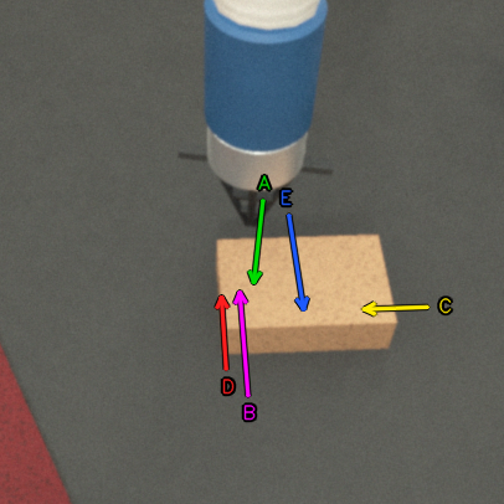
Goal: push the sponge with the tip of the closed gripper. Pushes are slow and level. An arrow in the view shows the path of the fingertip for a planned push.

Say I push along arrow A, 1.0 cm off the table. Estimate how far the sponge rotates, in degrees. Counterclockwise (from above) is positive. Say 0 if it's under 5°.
18
